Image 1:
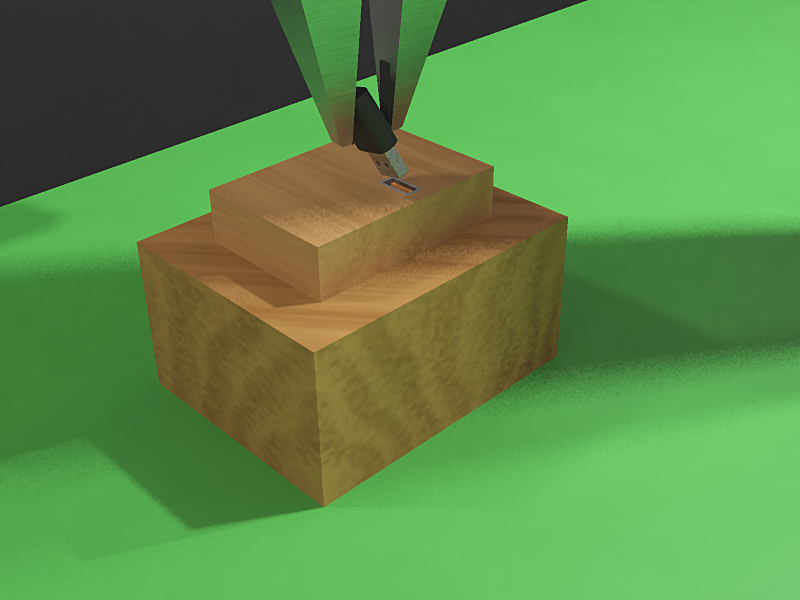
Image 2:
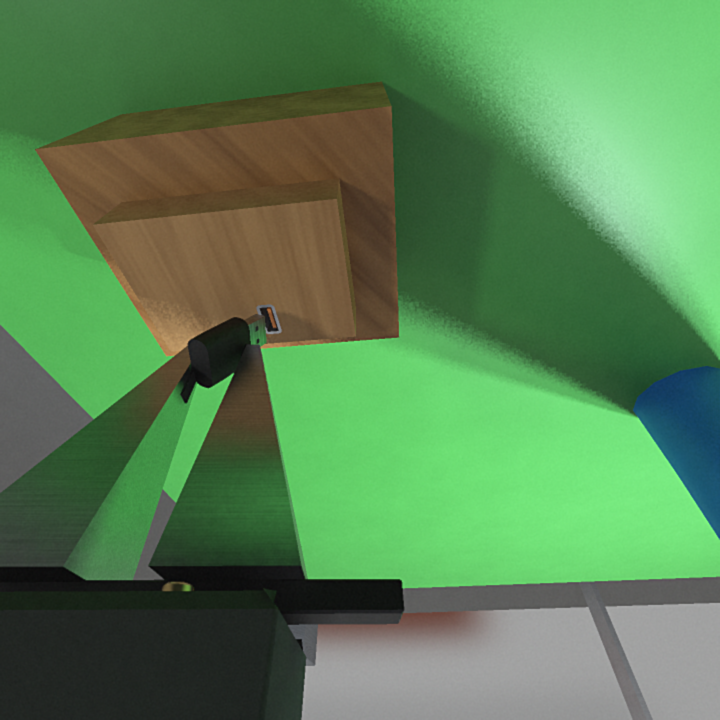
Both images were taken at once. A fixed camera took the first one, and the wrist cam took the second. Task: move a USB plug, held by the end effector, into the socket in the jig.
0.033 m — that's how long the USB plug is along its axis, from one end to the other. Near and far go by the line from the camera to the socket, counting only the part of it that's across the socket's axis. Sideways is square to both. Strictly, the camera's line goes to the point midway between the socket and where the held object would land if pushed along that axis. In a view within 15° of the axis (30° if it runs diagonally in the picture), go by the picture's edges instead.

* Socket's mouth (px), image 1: [399, 185]
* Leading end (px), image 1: [395, 173]
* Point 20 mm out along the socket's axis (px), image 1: [399, 132]
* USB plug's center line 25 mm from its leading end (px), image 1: [359, 114]
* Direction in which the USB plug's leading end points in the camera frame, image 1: [0.47, 0.72, 0.51]
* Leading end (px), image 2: [261, 328]
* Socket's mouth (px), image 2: [269, 319]
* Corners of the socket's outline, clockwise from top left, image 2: [259, 307], [271, 306], [279, 330], [267, 331]
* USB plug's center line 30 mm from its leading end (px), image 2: [207, 360]
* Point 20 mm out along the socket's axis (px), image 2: [259, 352]
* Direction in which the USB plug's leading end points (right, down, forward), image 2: [0.38, -0.43, 0.82]
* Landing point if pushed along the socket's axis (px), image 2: [263, 320]
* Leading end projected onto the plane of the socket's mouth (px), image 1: [395, 187]

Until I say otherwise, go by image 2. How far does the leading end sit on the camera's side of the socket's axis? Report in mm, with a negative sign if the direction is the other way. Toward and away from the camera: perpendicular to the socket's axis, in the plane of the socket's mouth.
-1

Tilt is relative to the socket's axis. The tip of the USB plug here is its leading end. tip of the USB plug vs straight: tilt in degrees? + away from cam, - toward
+5°

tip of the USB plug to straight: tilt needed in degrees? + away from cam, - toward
-5°

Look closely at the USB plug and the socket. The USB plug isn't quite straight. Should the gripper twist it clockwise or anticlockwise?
anticlockwise

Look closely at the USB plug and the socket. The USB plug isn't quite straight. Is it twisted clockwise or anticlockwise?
clockwise

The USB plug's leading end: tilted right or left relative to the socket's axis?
Right

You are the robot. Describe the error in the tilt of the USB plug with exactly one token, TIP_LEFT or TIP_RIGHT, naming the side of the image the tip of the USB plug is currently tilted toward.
TIP_RIGHT

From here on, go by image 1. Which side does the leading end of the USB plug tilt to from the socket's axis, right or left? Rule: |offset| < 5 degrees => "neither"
Right

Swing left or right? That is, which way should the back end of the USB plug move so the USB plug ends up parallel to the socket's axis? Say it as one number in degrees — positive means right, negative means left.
+27
